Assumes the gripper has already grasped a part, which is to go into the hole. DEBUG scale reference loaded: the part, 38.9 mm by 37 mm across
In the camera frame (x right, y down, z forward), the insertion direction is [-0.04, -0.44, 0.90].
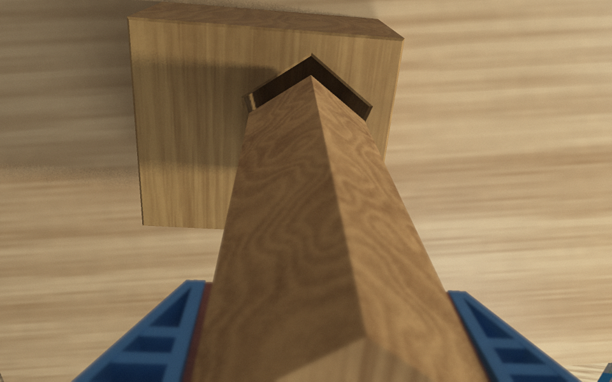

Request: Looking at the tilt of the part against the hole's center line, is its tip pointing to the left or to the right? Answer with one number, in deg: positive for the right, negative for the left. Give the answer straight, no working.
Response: 0
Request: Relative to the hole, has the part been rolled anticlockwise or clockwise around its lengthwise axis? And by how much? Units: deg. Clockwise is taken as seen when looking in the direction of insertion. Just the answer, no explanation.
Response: 0°
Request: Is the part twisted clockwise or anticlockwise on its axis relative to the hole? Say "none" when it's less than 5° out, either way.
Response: none
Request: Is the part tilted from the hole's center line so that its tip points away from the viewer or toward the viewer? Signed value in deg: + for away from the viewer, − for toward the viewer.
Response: 0
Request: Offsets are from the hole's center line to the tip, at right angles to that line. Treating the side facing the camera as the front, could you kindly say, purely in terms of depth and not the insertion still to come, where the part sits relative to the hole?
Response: Behind it
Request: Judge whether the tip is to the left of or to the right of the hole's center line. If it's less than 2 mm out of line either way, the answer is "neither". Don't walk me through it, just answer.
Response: neither
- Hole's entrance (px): (305,122)
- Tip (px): (305,134)
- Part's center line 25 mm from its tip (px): (309,163)
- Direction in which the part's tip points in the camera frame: [-0.04, -0.44, 0.90]
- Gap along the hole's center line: 7.2 mm
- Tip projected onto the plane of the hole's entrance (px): (304,127)
